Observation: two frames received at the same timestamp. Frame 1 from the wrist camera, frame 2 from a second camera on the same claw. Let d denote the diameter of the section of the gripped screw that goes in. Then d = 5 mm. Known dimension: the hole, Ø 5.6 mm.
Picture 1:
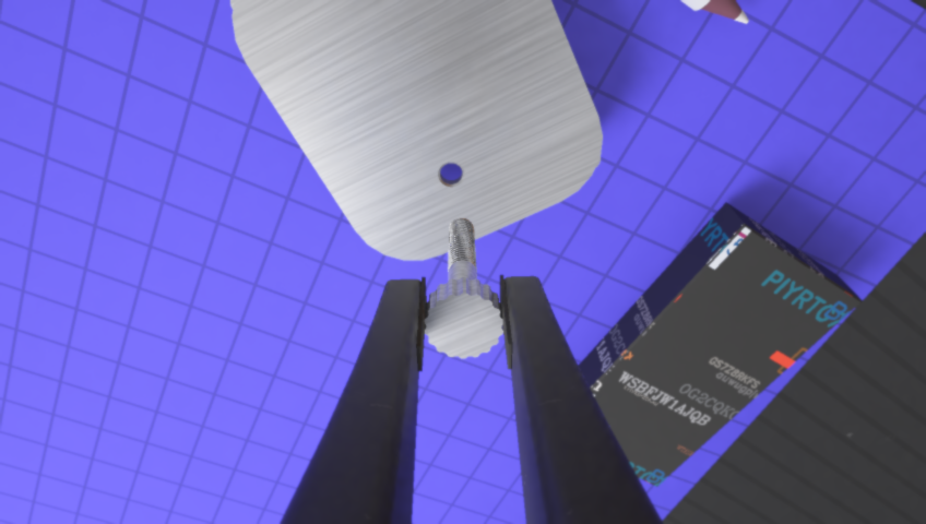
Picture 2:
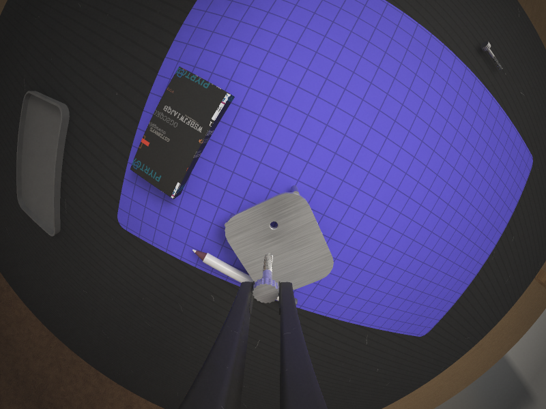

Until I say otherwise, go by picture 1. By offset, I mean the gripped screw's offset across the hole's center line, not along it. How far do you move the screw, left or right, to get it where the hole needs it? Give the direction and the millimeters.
2 mm left
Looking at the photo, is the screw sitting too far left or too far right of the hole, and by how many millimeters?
Too far right, 2 mm
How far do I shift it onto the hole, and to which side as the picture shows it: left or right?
2 mm to the left
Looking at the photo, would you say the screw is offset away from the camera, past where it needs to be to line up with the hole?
No
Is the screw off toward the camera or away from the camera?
toward the camera
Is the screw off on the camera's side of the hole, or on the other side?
the camera's side
